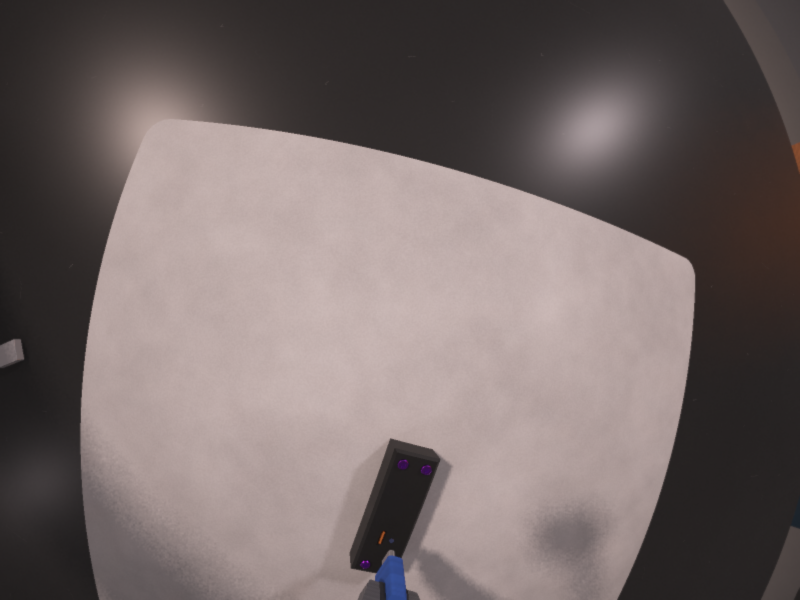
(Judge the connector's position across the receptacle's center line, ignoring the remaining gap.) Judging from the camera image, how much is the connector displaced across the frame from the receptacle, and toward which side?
1 mm toward the right
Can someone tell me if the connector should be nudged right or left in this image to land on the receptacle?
It should be nudged left.
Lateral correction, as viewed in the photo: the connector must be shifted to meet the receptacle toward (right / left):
Left
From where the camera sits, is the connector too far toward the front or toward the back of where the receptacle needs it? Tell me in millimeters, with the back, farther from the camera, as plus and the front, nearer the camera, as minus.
+2 mm
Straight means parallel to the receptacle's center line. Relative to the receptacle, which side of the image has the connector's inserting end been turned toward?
Right
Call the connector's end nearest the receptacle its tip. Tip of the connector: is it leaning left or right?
Right.
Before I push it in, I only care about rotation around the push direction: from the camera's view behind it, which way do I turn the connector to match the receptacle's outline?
Counterclockwise
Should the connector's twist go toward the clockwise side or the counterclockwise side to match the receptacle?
counterclockwise
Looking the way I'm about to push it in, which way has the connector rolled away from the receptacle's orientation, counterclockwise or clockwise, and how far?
Clockwise, 7°.
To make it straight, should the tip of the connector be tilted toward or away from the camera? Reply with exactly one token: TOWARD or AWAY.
AWAY
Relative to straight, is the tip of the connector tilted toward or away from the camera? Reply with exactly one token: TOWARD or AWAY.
TOWARD
